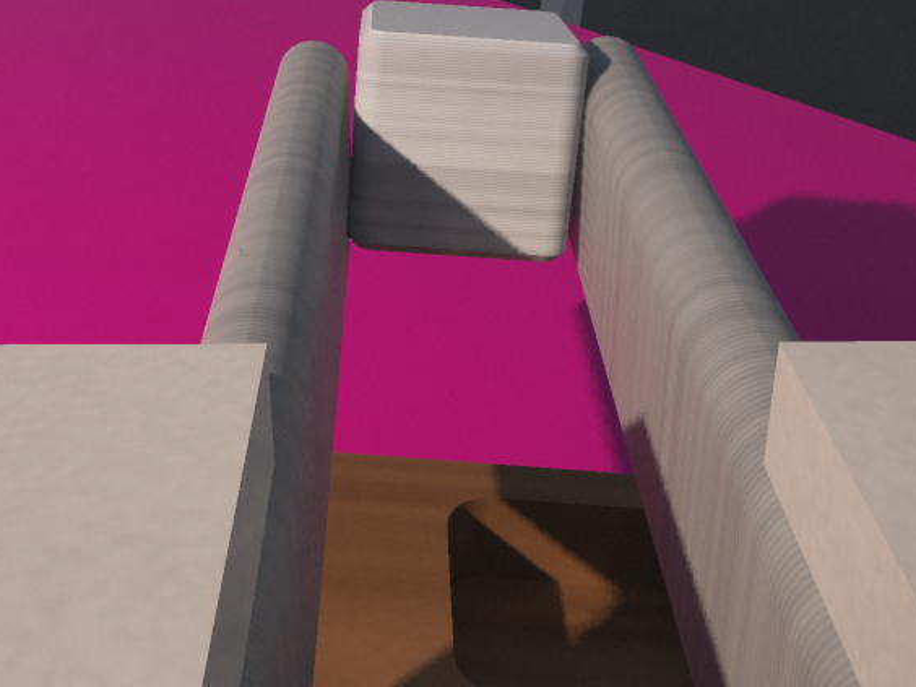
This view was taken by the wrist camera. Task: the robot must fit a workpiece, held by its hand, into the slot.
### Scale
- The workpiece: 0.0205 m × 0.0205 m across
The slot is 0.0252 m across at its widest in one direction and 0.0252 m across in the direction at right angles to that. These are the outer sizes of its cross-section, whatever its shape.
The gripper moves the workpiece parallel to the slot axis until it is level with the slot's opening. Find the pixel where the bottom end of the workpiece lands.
(431, 406)
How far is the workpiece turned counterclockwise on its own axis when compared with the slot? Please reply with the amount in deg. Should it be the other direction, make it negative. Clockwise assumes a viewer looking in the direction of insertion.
0
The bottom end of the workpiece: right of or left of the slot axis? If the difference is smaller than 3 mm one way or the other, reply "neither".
Left
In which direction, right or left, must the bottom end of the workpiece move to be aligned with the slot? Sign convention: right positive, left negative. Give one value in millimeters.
17.7
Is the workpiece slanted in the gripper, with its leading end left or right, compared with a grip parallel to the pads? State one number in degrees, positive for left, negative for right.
5
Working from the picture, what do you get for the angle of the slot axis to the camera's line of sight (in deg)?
50°
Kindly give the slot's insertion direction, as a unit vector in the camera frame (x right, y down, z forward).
[-0.06, 0.91, 0.41]
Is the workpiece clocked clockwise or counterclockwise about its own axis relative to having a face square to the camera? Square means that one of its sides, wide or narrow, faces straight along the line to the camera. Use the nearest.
Counterclockwise
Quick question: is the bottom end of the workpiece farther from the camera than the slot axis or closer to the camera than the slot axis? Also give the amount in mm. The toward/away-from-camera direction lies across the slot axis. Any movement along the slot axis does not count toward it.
Farther, 24.9 mm
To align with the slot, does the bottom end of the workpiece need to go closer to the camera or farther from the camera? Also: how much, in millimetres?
Closer, 24.9 mm
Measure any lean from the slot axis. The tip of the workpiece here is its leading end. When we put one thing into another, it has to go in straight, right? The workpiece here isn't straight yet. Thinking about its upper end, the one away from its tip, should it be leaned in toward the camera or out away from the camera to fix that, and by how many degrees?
In toward the camera, 7 degrees.
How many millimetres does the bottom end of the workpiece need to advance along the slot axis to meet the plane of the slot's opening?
21.5 mm
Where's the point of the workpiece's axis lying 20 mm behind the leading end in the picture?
(469, 24)
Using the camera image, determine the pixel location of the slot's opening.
(595, 595)
